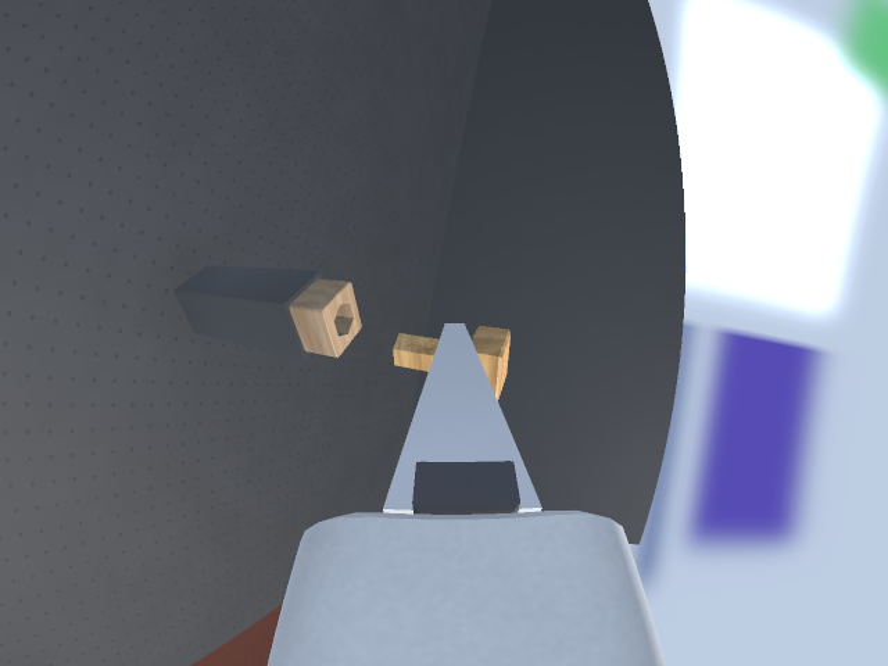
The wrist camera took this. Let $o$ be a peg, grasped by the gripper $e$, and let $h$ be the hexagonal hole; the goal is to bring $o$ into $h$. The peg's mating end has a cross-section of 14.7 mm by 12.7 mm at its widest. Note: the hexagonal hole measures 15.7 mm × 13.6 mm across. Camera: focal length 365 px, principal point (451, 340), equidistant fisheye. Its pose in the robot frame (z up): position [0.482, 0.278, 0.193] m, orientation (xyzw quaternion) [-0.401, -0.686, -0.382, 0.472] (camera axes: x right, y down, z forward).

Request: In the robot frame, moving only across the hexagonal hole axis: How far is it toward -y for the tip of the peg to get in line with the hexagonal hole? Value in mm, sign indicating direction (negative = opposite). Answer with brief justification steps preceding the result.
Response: Move toward the bottom of the picture ≈ -8.4 mm, along [0.94, 0.34, 0.00]
Move further from the camera ≈ -1.0 mm, along [-0.34, 0.94, 0.00]
y: -8.4 × 0.34 + -1.0 × 0.94 = -3.8 mm
Answer: 3.8
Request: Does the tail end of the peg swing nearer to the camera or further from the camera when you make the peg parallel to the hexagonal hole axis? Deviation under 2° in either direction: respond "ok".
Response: ok
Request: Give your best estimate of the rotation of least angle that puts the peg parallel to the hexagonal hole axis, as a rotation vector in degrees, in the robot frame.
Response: [0, 0, 0]
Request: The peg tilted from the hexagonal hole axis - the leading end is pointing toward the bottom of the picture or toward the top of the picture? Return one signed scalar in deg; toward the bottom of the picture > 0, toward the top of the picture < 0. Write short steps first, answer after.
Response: Leading end at (400, 349)
30 mm back along its center line: (473, 361)
If it were straight, that would be at (473, 361)
The difference has a component of 0.3 px toward the bottom of the picture
At about 2.65 px/mm, that's 0.3 / 2.65 = 0.1 mm
Its tail end leans asin(0.1 / 30) = 0° that way
Answer: 0
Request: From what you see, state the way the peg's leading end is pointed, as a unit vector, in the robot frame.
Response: [0.00, -0.01, -1.00]
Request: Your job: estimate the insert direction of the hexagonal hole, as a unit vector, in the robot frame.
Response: [0.00, 0.00, -1.00]
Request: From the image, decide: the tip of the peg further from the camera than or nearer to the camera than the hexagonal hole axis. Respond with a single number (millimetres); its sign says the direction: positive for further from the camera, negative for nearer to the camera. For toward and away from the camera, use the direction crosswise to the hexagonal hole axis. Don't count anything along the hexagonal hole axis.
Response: 1.0
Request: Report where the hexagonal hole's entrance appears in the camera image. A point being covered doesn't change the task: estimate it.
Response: (344, 319)
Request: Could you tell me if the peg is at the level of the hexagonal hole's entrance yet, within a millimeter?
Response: No
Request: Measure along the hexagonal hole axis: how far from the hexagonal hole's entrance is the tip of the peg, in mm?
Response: 27.8 mm
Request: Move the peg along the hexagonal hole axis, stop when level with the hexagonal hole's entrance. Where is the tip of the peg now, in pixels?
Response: (342, 339)
